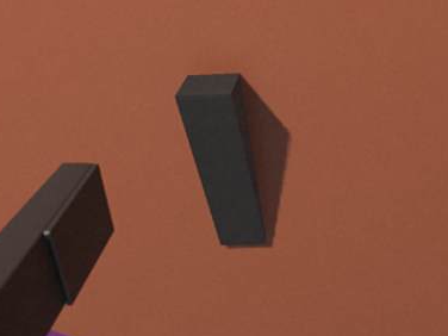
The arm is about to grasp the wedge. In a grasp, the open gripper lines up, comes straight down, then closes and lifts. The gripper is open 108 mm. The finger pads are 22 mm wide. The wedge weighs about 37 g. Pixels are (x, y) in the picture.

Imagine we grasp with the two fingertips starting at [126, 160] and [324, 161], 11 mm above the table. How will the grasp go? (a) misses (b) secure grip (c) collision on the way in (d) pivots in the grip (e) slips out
b
